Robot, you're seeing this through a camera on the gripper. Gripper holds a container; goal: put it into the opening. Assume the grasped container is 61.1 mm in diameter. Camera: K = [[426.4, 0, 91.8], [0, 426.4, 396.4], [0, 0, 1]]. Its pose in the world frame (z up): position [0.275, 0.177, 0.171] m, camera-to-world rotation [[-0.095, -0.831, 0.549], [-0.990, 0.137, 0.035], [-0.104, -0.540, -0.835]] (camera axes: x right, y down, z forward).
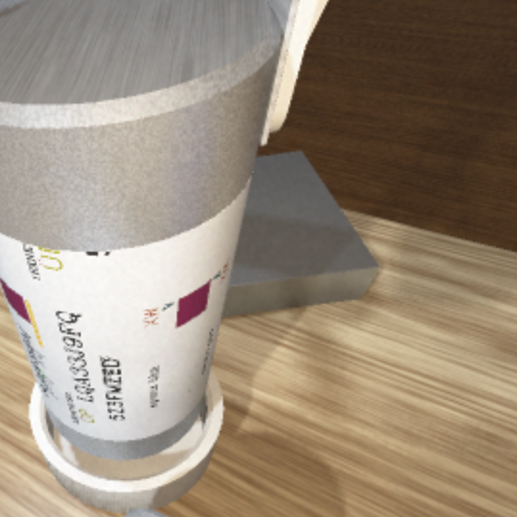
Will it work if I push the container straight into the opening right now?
Yes. It's lined up and straight, so slide it straight in.

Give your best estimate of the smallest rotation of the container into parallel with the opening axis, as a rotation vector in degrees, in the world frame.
[0, 0, 0]

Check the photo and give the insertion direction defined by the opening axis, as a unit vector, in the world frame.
[0.00, 0.00, -1.00]

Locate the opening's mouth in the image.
(124, 399)

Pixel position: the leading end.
(123, 390)

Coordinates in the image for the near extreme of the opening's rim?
(130, 476)

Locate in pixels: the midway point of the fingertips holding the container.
(104, 146)

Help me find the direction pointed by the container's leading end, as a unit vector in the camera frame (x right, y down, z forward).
[0.10, 0.54, 0.84]

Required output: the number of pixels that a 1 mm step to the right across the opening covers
2.5

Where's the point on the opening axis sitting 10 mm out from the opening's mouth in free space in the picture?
(123, 385)

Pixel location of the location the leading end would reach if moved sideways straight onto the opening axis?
(123, 390)

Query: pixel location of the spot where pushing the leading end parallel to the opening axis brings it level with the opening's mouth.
(124, 399)
